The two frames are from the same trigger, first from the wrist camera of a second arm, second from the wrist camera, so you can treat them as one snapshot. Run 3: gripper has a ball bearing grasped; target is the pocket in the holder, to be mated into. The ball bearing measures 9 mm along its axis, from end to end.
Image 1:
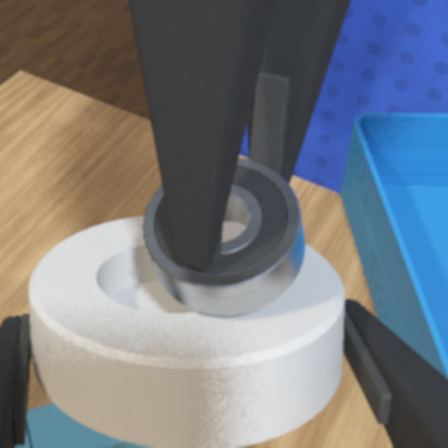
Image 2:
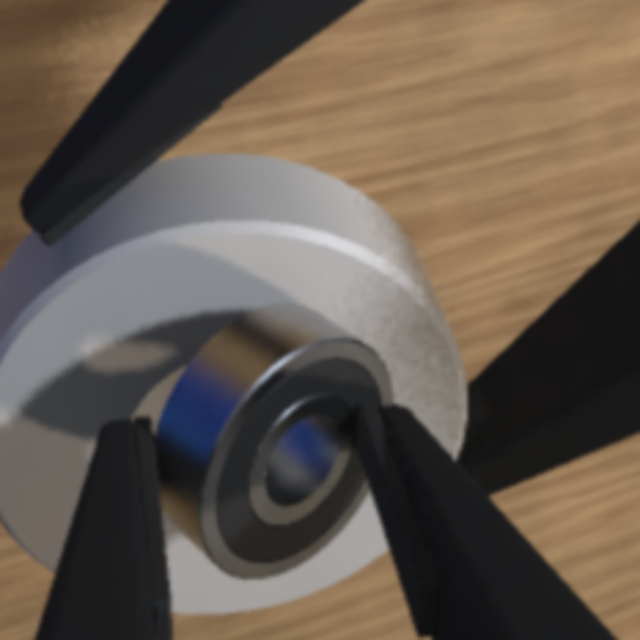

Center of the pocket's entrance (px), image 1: [170, 275]
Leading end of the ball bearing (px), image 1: [227, 245]
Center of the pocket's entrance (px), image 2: [242, 445]
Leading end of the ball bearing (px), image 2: [251, 419]
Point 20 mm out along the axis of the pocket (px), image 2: [266, 573]
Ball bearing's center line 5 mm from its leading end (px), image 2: [279, 442]
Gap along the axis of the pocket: 9 mm
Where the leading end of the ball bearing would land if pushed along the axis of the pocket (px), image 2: [241, 367]
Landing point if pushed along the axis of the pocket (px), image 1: [227, 290]

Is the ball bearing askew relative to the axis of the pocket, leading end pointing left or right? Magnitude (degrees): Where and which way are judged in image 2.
32.0 deg left

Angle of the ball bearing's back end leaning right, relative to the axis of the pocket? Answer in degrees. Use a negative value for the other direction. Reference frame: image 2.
+32.0

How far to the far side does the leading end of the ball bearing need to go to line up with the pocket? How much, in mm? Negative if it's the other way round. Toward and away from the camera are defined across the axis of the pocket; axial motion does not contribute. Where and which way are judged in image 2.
+12

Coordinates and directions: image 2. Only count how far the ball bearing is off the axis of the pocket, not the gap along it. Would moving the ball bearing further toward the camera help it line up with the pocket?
No
